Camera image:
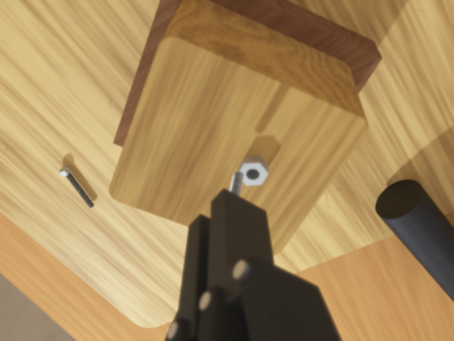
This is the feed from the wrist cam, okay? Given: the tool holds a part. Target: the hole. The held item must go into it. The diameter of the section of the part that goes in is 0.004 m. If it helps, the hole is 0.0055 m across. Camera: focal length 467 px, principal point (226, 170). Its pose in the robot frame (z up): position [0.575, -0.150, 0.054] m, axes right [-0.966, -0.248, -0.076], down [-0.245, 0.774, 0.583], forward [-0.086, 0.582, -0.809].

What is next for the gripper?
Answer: Tilt the part's back end 5 degrees right and 9 degrees towards the camera, pivoting on its leading end. Shift the part 5.4 mm right and 1.9 mm away from the camera. Then push it straight in.
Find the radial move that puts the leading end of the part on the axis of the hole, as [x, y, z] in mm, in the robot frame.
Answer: [-5.7, 0.7, 0.0]
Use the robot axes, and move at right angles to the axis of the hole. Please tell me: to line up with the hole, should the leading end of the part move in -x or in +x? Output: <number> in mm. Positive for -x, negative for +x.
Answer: 5.7
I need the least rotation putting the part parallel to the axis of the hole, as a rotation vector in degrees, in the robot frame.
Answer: [10, -3, 0]
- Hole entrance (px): (252, 174)
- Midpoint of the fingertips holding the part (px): (226, 219)
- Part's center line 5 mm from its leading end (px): (236, 183)
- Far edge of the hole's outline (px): (252, 179)
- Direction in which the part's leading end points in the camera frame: [0.17, -0.69, 0.70]
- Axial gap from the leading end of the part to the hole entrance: 3.3 mm
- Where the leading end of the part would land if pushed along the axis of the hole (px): (239, 169)
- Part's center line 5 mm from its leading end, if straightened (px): (238, 182)
